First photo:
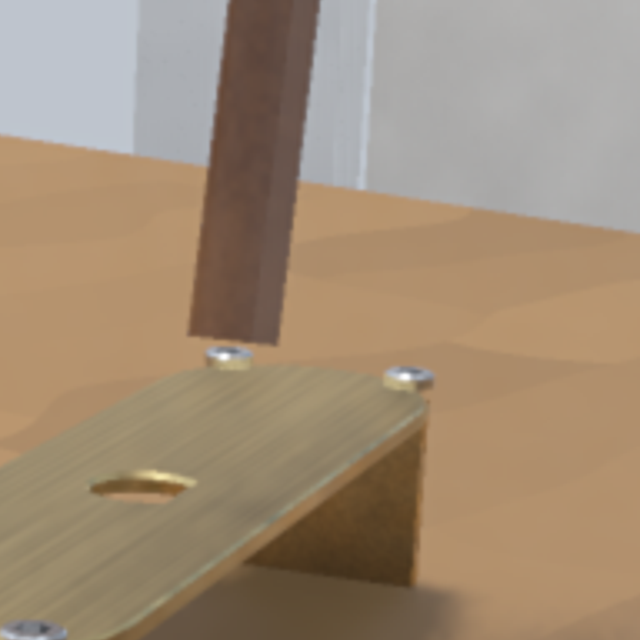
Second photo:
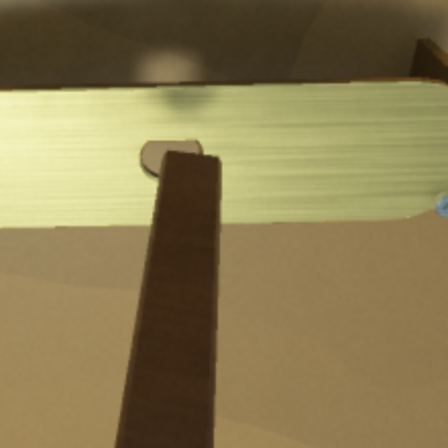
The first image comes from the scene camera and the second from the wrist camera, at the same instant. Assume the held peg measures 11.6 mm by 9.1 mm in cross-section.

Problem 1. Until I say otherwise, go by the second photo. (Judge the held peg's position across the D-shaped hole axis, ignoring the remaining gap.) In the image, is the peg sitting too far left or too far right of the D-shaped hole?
Right

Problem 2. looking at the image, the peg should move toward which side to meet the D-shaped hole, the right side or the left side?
the left side

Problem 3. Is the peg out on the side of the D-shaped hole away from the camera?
No

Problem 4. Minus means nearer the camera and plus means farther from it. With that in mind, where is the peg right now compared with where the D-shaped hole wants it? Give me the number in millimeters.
-10.2 mm

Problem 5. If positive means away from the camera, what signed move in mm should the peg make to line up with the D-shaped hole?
+10.2 mm

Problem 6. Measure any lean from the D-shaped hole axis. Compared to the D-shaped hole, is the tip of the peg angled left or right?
Right.

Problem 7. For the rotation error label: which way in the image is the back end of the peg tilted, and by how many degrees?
Left, 12°

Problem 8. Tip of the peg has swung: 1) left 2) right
2
